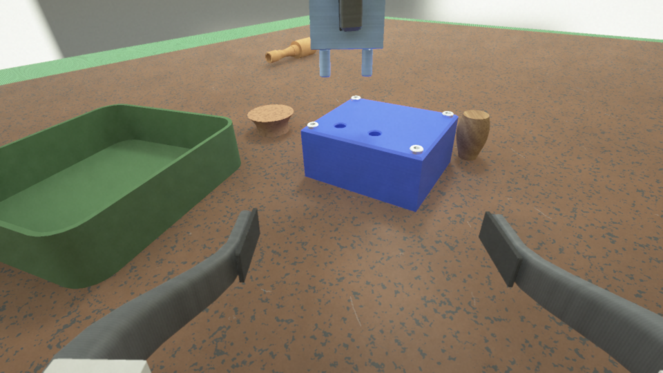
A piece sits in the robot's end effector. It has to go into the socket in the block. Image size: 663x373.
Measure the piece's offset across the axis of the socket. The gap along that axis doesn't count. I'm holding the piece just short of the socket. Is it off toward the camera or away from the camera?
It's off away from the camera.
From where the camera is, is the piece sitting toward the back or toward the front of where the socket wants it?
back
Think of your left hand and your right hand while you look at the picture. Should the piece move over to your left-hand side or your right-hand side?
It should move over to the right-hand side.
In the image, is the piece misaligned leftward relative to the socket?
Yes
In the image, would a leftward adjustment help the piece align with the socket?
No
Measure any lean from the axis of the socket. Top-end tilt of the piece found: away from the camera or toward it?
The top end is tilted 9° away from the camera.
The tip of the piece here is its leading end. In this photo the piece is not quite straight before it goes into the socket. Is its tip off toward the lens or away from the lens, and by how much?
Toward the lens, 9°
